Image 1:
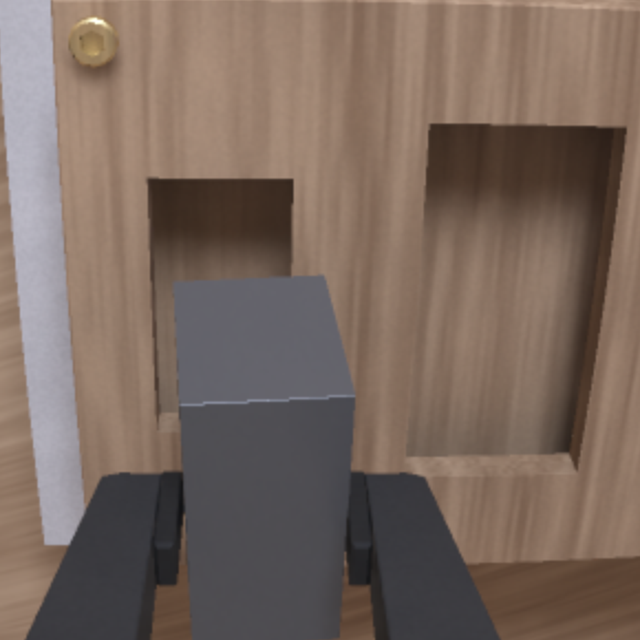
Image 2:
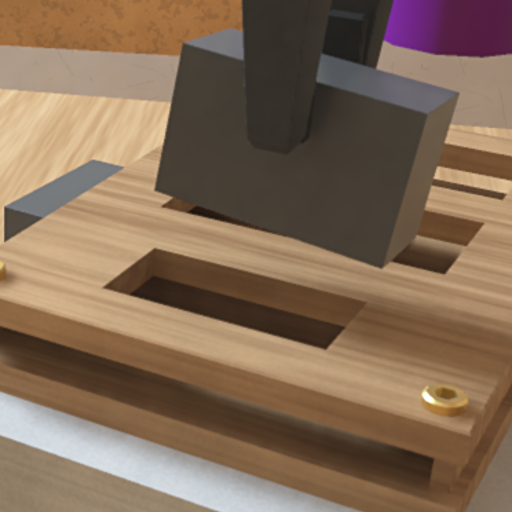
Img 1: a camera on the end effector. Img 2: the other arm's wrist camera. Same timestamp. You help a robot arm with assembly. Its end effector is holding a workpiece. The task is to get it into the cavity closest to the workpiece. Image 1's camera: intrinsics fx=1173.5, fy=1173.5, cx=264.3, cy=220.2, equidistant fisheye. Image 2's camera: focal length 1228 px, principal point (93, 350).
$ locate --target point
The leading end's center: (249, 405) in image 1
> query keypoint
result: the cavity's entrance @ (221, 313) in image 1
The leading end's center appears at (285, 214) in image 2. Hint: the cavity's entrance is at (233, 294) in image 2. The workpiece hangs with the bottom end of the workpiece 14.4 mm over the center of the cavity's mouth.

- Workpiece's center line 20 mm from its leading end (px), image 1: (263, 509)
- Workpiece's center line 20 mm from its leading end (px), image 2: (314, 94)
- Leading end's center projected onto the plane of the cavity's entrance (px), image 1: (250, 350)
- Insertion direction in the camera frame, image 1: [0.00, -0.39, 0.92]
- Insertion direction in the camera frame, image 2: [-0.02, 0.87, 0.49]
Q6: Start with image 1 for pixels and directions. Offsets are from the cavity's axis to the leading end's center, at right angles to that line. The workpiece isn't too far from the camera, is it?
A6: Yes, it is.
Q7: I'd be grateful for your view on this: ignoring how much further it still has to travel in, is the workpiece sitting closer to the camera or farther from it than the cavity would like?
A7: farther
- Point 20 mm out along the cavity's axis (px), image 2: (243, 182)
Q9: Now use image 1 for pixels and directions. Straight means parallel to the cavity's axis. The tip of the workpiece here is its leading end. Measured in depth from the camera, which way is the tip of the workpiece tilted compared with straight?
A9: Toward the camera
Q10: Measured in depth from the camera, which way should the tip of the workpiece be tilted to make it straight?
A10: Away from the camera
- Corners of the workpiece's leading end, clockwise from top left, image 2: (153, 191), (201, 166), (415, 237), (382, 269)
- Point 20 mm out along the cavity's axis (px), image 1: (215, 387)
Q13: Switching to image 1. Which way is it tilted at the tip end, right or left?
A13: left
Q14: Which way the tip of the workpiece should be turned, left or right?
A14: It should be turned to the right.
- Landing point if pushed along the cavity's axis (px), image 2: (276, 294)
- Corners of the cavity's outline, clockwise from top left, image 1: (147, 178), (293, 179), (288, 433), (156, 432)
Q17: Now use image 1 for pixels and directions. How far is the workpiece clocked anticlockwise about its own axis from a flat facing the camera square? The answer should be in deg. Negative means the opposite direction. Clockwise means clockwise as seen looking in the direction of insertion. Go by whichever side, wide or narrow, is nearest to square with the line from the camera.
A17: -6
